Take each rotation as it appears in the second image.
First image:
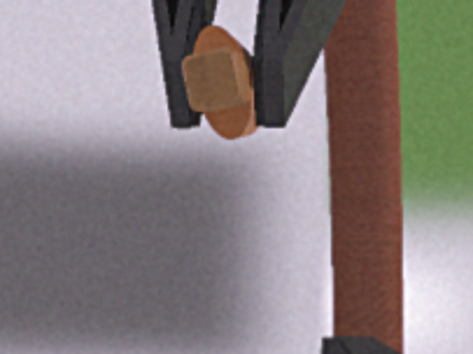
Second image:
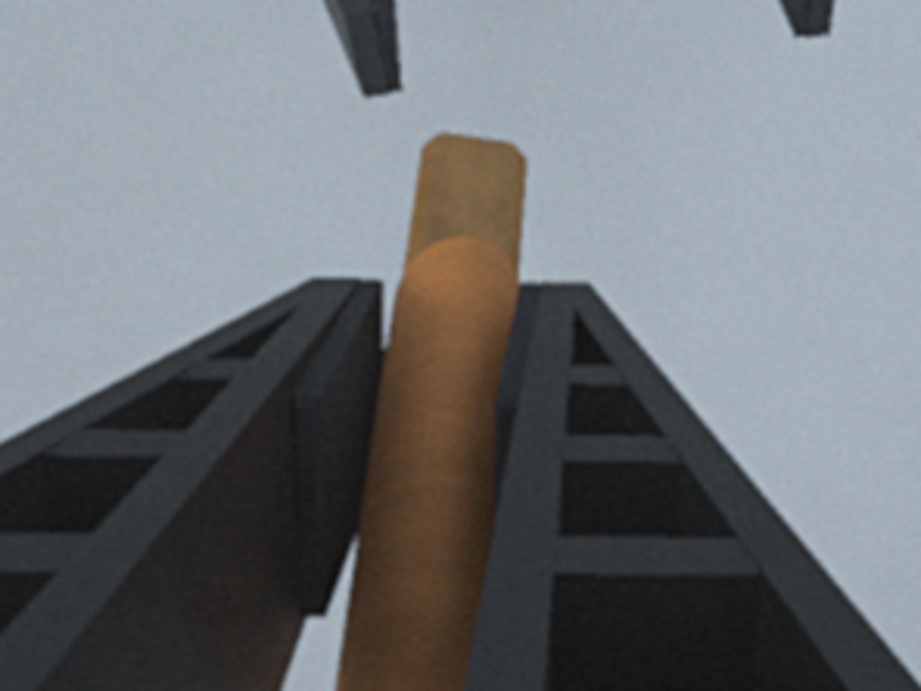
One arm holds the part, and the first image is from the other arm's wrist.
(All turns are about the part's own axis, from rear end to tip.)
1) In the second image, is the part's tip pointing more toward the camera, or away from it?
Away
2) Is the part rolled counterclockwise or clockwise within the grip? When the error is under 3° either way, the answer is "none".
Clockwise
